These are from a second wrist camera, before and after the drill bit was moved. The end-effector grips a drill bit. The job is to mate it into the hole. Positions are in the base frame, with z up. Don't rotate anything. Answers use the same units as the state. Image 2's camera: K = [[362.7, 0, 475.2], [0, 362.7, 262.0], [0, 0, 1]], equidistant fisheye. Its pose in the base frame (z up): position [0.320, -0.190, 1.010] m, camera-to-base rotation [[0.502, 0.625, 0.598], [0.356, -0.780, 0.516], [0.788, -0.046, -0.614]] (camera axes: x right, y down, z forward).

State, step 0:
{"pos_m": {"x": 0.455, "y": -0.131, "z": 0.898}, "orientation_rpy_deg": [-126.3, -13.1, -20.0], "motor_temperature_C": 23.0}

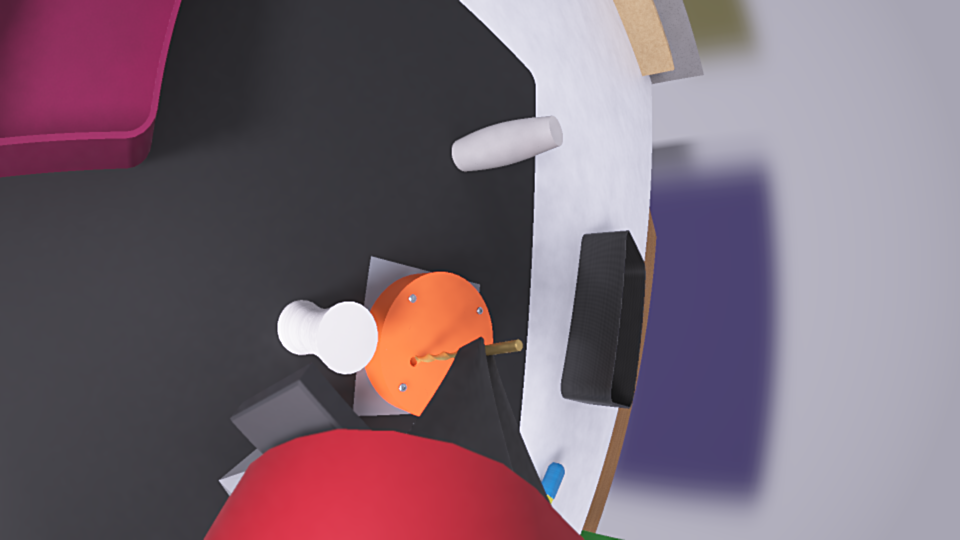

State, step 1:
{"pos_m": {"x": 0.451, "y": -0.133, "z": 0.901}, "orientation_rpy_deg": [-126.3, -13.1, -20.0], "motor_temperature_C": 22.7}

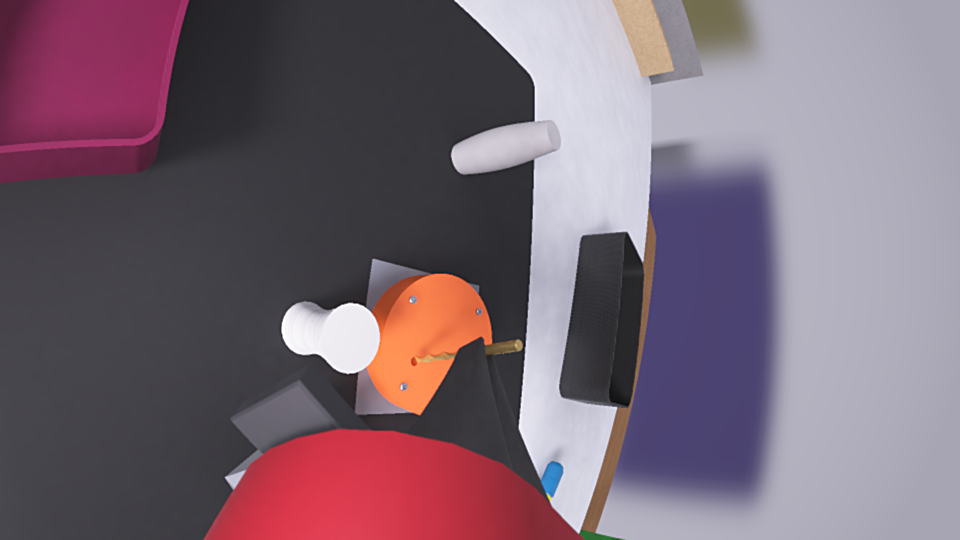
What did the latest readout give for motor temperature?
22.7 C
